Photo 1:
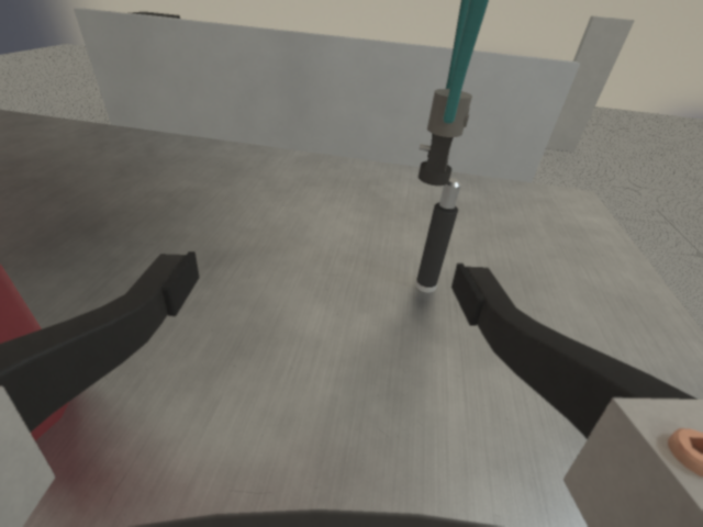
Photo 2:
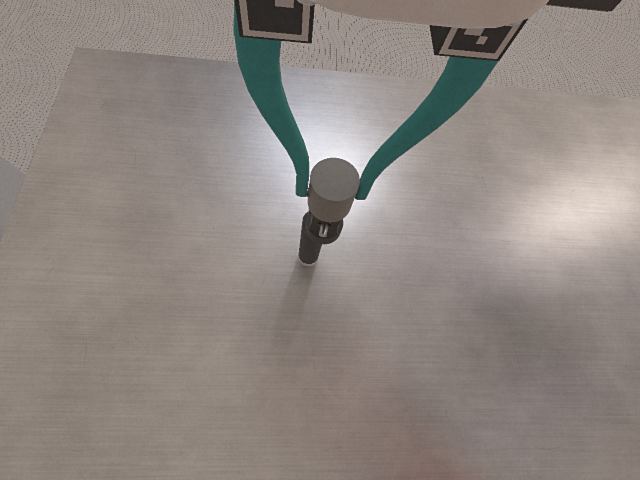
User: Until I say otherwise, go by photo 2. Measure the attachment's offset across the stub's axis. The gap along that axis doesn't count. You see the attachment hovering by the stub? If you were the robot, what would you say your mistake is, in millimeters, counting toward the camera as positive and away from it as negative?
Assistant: +13.0 mm
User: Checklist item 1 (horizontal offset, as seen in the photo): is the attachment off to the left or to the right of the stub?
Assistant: Right
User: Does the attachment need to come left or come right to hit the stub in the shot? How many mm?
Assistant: Left, 5.9 mm
